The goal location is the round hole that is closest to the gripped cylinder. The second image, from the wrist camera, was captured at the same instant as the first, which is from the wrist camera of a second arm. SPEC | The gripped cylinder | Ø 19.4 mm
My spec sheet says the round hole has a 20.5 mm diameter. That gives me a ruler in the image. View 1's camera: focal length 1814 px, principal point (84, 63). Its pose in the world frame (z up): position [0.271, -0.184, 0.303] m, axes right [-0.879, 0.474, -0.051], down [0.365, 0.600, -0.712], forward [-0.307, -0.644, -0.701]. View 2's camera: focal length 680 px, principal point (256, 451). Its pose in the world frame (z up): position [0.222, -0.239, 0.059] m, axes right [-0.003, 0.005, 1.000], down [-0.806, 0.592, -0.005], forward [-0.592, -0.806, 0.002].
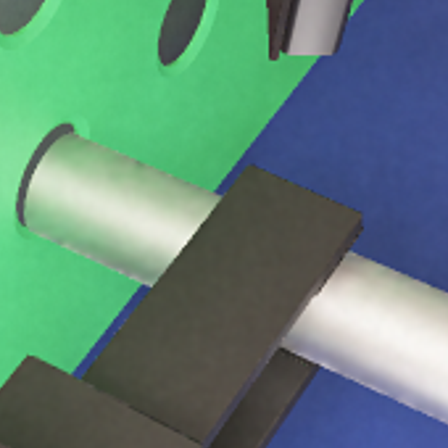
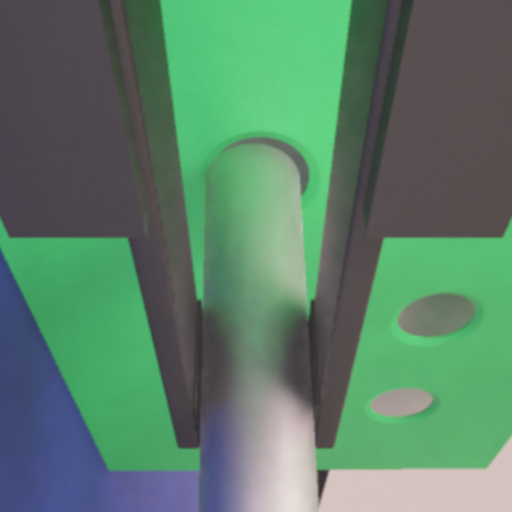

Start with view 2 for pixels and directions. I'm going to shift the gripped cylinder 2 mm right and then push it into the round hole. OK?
Yes. It's already straight, so go ahead.
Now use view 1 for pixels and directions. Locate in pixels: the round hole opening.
(52, 176)
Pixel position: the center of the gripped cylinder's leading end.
(54, 183)
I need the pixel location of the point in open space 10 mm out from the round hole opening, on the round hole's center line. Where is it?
(99, 198)
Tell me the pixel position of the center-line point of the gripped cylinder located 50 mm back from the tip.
(302, 293)
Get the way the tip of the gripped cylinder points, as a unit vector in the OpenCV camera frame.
[-0.84, -0.34, 0.42]
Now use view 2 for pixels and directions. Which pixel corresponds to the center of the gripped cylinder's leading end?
(252, 182)
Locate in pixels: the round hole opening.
(259, 181)
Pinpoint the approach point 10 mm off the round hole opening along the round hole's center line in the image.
(260, 218)
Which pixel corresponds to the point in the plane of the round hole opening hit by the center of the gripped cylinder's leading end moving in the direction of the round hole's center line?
(252, 181)
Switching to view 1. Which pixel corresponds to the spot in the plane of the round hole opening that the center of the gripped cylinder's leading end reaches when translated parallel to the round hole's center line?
(53, 182)
